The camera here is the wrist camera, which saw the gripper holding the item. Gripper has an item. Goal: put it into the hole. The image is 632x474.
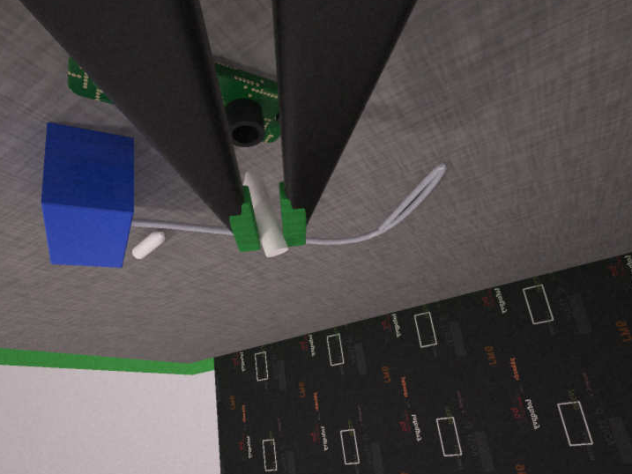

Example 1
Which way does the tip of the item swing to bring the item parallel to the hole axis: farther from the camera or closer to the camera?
Farther

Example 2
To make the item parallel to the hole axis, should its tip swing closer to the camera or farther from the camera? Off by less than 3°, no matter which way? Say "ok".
Farther

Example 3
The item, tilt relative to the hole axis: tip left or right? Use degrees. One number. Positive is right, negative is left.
-13

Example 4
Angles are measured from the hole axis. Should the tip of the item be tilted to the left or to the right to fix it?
The tip should be tilted to the right.

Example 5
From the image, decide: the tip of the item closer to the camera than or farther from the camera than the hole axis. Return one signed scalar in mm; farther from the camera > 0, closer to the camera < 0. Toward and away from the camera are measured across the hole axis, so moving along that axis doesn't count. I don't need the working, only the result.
-0.2

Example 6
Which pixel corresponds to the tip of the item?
(248, 172)

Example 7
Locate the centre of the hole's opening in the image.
(245, 134)

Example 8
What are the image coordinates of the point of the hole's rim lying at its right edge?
(259, 133)

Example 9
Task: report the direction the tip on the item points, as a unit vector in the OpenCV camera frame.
[-0.34, -0.93, 0.11]

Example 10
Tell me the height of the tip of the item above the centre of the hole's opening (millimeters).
18.6 mm

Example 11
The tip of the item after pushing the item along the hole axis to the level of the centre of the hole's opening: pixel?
(245, 134)
